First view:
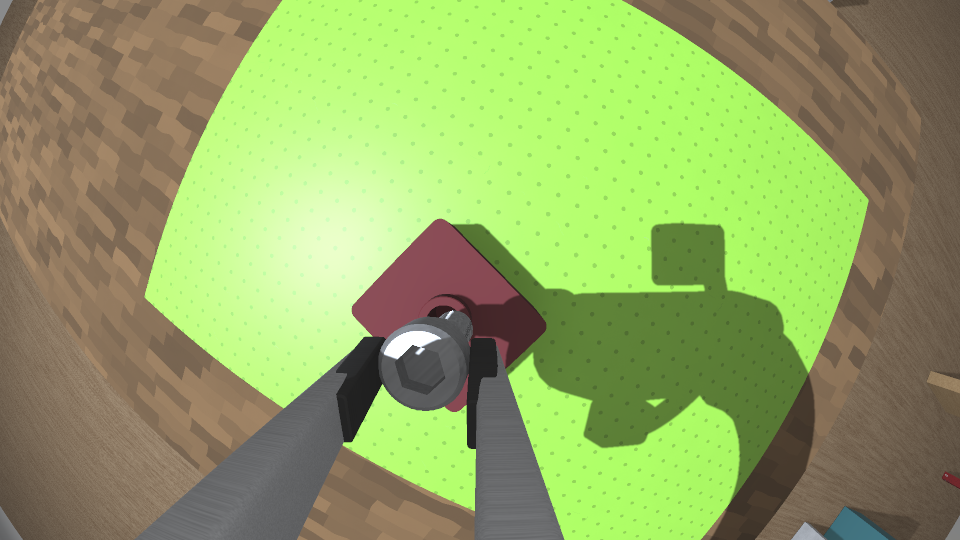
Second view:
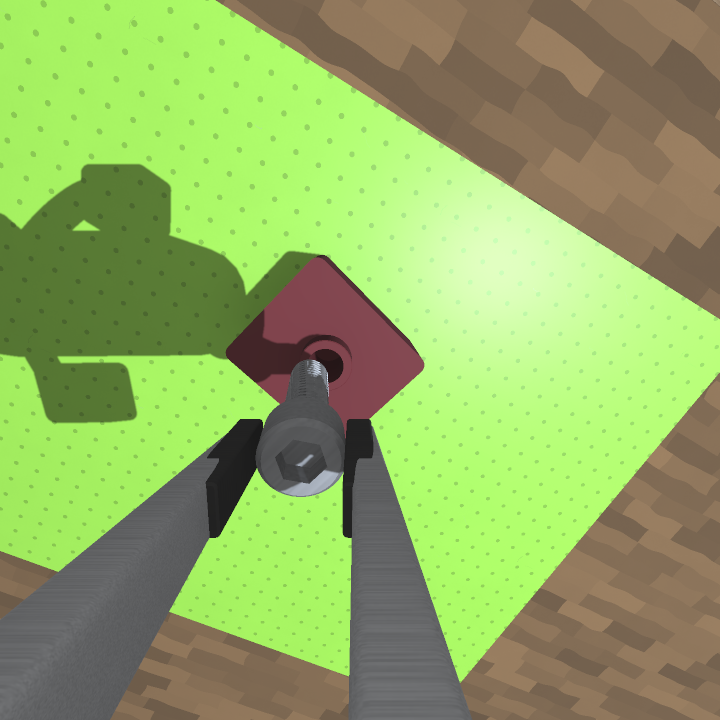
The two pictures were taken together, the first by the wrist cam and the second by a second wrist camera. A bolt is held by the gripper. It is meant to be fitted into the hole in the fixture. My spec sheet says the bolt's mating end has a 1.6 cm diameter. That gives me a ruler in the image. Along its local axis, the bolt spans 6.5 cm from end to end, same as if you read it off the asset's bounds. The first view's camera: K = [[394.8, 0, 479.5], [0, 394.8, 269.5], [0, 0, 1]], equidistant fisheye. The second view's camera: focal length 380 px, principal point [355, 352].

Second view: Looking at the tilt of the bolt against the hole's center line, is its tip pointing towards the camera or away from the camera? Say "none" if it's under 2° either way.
none

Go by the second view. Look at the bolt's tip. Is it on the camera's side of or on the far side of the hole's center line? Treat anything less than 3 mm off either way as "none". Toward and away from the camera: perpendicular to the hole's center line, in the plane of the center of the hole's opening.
none

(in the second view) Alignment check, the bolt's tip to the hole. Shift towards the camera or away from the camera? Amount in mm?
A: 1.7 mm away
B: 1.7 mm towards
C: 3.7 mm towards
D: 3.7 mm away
B

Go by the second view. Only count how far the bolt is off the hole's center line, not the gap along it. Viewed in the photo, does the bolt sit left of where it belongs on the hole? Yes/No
Yes

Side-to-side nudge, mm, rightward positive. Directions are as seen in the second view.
6.0 mm
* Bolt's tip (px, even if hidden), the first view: [454, 328]
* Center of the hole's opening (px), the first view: [443, 323]
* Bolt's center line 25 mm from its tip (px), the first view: [445, 340]
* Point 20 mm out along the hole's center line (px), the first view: [438, 332]
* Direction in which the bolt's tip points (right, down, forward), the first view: [0.08, -0.03, 1.00]
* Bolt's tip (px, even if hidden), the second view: [309, 376]
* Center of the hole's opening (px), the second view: [325, 366]
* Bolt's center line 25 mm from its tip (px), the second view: [307, 400]
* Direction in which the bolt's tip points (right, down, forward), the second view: [-0.08, -0.30, 0.95]
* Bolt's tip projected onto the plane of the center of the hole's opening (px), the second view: [312, 366]
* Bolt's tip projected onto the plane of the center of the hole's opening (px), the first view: [457, 322]
